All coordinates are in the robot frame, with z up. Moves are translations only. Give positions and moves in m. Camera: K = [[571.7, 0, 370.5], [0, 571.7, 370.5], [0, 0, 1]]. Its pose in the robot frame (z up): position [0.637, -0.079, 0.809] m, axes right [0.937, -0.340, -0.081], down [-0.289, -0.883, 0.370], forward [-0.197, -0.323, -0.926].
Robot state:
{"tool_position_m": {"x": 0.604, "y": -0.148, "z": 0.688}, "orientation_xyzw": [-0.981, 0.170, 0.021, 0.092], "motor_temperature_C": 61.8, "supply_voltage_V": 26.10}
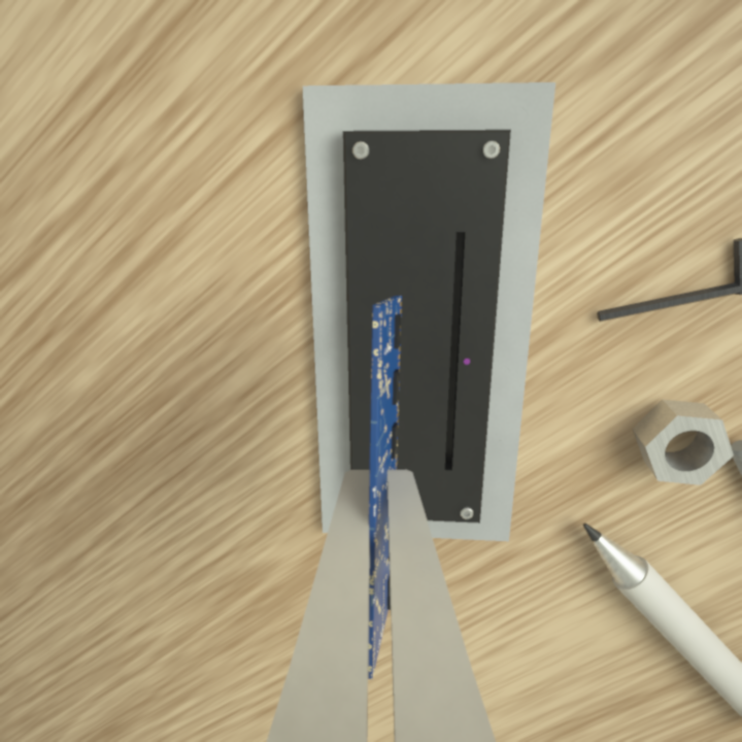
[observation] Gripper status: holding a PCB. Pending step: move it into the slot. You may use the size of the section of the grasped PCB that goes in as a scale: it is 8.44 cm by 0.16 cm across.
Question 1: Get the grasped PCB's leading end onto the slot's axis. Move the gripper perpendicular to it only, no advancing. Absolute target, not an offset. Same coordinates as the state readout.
{"x": 0.625, "y": -0.144, "z": 0.688}
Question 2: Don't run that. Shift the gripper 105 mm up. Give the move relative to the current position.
{"x": 0.000, "y": 0.000, "z": 0.105}
